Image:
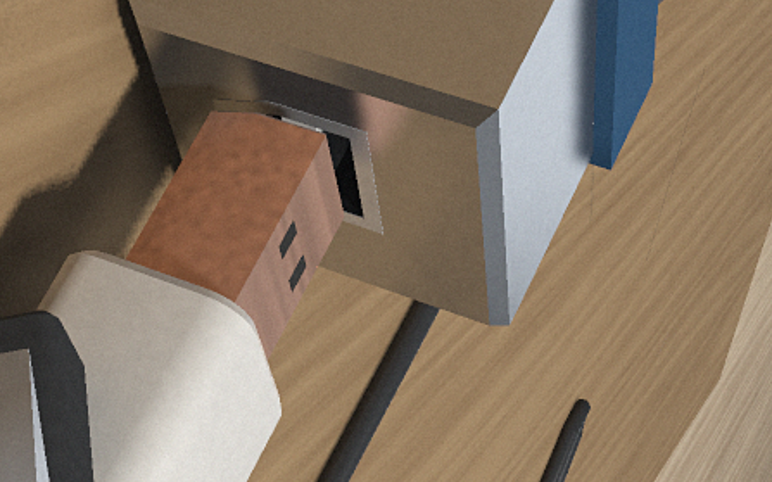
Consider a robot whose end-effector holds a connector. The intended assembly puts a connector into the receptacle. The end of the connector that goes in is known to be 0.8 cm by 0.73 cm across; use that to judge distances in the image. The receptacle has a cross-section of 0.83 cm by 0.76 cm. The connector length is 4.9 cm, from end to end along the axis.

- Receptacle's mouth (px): [298, 159]
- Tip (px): [278, 155]
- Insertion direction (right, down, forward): [0.45, -0.83, 0.32]
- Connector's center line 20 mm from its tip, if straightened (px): [112, 454]
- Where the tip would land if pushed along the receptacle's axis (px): [293, 129]

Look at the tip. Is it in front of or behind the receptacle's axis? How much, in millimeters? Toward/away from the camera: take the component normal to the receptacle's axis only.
In front, 2.9 mm

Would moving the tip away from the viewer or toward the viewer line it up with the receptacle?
Away

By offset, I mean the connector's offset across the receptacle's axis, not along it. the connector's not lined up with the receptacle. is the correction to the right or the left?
to the right

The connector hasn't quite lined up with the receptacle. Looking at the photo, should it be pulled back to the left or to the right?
It should be pulled back to the right.
